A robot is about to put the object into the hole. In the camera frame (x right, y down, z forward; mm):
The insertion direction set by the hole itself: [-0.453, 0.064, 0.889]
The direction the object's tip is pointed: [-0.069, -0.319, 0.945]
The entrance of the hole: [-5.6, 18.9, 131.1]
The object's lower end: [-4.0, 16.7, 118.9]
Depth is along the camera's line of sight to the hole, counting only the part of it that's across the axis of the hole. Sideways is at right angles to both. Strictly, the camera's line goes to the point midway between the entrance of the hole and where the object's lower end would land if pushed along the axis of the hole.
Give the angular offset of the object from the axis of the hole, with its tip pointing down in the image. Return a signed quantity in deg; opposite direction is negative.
-26
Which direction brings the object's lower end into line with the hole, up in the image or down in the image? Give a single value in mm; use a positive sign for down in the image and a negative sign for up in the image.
+0.6
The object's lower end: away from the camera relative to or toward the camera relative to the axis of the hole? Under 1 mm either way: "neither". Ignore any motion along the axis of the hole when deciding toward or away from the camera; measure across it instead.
Toward
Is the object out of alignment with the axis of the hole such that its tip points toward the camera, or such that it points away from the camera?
Away
